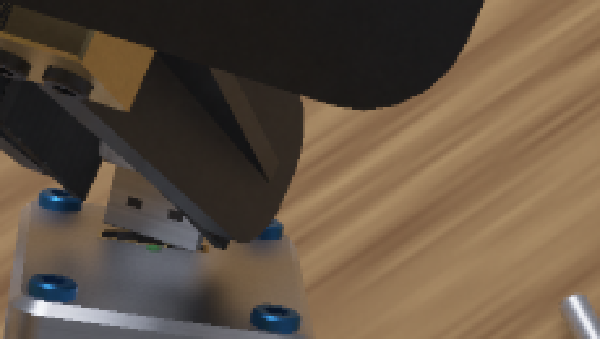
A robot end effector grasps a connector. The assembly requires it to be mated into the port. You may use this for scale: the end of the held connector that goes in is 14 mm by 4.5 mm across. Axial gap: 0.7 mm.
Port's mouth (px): (153, 240)
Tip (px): (154, 235)
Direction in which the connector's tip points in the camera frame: [-0.19, 0.96, 0.23]
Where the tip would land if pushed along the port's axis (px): (153, 240)
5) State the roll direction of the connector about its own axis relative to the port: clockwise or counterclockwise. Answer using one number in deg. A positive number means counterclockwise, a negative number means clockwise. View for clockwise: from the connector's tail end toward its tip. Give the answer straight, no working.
-21
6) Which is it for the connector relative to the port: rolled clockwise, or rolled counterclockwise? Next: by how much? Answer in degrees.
21° clockwise
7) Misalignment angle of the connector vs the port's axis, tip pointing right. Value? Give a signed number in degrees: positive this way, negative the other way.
-5
